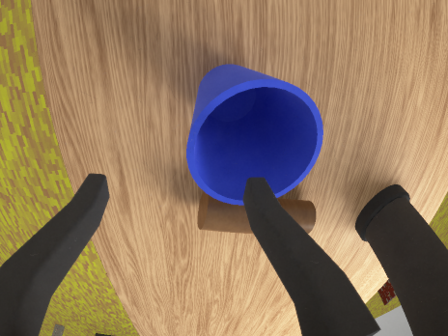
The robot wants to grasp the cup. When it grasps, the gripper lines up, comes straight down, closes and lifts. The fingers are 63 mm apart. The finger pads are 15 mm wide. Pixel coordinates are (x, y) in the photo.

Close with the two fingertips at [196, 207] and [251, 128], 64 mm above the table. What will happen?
It's held firmly, and lifts cleanly.
